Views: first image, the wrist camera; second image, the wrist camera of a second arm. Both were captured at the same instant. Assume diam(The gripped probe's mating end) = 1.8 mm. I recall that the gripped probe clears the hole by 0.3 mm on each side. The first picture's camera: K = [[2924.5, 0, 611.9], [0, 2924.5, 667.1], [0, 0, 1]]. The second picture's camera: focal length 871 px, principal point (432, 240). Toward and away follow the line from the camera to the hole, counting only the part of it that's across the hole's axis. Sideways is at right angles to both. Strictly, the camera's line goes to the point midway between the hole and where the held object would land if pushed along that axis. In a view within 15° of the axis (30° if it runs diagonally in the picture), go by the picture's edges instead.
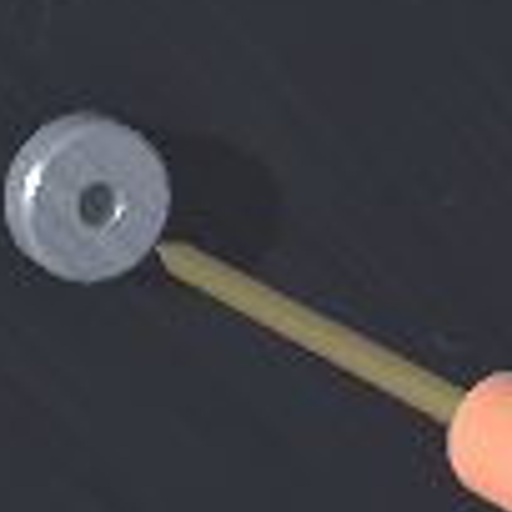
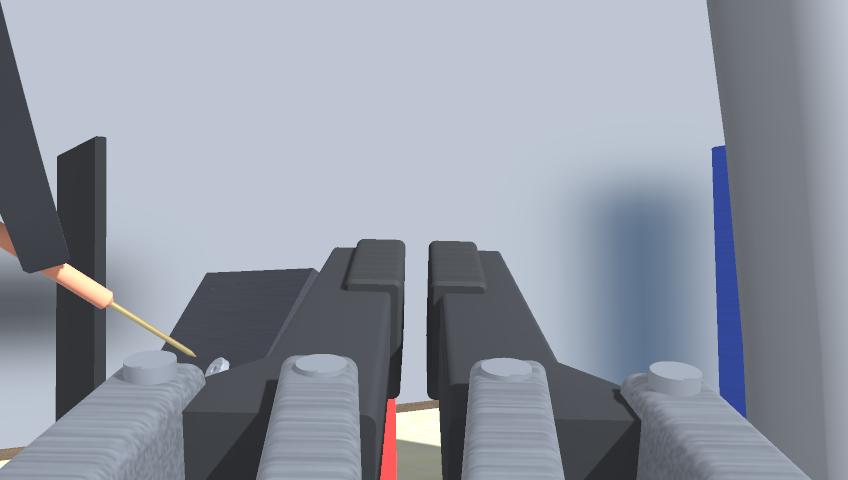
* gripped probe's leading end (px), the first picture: (158, 246)
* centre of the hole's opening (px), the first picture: (100, 205)
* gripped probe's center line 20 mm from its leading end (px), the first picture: (333, 341)
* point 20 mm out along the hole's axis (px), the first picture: (272, 307)
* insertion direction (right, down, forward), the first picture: [-0.58, -0.38, 0.72]
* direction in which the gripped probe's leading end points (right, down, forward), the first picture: [-0.56, -0.35, 0.75]
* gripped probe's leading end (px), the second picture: (196, 356)
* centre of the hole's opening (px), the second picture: (213, 369)
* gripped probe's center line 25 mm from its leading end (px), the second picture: (135, 318)
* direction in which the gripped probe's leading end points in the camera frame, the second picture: [0.61, 0.55, 0.57]
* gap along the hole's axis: 7.9 mm
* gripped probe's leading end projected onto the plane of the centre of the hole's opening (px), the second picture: (214, 368)
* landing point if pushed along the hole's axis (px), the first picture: (93, 208)
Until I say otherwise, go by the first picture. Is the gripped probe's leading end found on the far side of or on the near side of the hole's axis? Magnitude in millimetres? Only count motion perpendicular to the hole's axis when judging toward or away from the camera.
0.3 mm to the near side
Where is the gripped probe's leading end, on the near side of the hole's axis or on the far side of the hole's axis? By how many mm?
0.3 mm to the near side
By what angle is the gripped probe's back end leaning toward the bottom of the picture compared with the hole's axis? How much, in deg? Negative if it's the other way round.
-1
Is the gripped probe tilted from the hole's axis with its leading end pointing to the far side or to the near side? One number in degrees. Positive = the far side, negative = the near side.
3
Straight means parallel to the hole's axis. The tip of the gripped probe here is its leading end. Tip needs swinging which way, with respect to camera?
Toward the camera.
